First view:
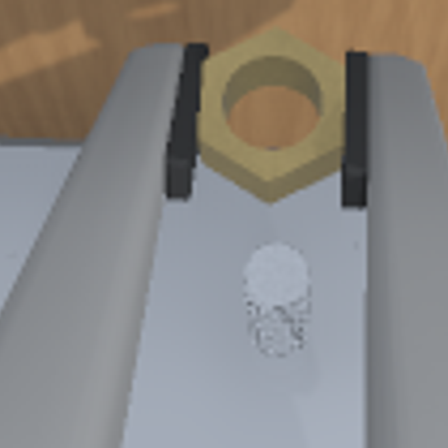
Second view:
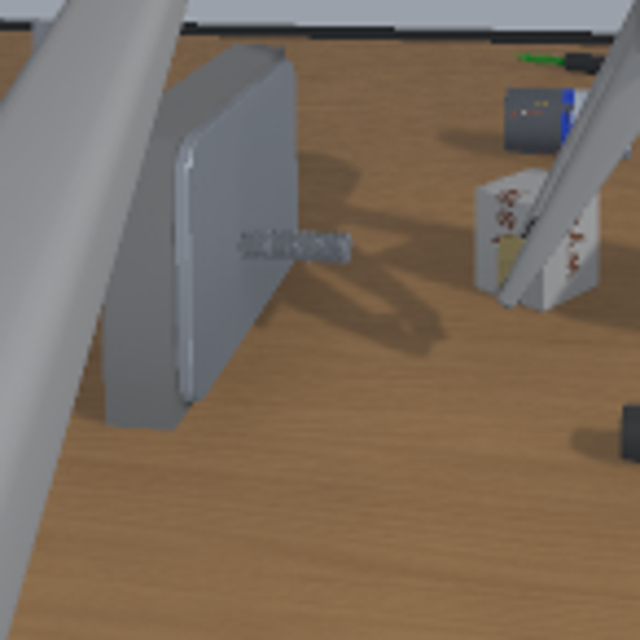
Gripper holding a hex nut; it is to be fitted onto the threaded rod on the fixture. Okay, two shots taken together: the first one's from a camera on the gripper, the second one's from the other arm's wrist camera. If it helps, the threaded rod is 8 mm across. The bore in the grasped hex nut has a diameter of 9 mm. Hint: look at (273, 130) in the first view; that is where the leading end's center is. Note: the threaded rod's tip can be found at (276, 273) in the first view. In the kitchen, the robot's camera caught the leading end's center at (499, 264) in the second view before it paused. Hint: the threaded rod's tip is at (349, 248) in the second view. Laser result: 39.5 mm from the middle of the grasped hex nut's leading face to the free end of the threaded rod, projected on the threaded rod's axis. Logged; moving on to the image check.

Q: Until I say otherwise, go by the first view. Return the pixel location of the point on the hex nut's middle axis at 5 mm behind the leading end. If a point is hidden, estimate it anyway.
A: (272, 109)

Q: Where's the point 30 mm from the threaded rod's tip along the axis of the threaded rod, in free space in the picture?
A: (271, 190)

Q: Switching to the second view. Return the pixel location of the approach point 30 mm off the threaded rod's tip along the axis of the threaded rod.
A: (462, 252)

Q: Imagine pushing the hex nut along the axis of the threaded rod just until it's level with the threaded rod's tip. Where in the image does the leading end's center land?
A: (349, 258)

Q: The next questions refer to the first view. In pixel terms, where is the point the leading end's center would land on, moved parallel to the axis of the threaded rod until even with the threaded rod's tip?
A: (279, 251)

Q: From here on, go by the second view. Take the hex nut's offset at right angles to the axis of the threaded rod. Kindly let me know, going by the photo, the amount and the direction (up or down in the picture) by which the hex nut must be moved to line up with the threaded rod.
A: Up, 2.6 mm

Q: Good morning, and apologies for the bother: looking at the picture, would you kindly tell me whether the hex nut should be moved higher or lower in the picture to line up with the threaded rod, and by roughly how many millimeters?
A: Higher, by 2.6 mm

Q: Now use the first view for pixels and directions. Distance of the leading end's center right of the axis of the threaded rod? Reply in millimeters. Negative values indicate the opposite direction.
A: 0.5
